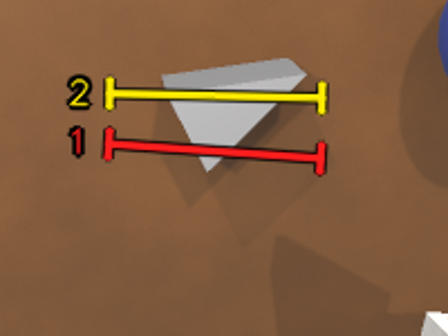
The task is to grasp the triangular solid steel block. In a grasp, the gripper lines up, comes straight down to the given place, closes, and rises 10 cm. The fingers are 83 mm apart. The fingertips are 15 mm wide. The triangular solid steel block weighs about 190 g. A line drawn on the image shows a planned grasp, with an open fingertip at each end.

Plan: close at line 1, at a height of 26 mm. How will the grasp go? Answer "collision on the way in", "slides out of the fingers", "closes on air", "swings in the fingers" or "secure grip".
slides out of the fingers
